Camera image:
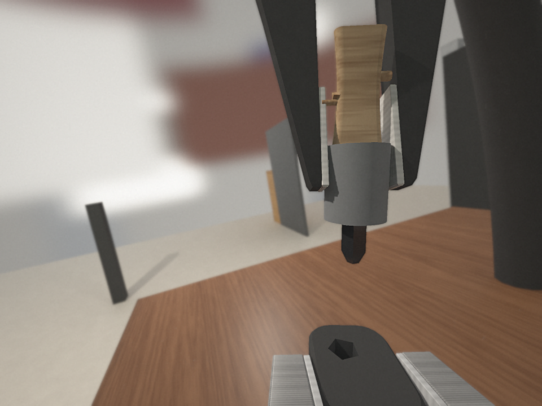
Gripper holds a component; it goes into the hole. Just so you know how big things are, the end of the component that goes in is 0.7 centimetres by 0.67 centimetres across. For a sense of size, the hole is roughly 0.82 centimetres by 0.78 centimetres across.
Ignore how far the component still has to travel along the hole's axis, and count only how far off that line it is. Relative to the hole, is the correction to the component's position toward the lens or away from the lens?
Toward the lens

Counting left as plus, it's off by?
-1.9 mm

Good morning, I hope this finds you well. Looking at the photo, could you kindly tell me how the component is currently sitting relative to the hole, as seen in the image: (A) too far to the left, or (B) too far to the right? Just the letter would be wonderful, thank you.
B
